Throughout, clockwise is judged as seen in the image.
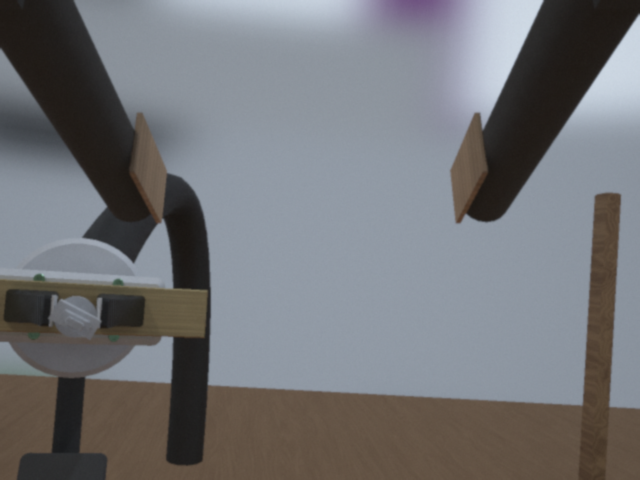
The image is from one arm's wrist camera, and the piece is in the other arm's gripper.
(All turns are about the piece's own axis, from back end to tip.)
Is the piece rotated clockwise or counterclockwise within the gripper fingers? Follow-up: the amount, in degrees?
Clockwise, 26°
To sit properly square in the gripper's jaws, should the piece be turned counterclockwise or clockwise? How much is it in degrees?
Counterclockwise, 26°
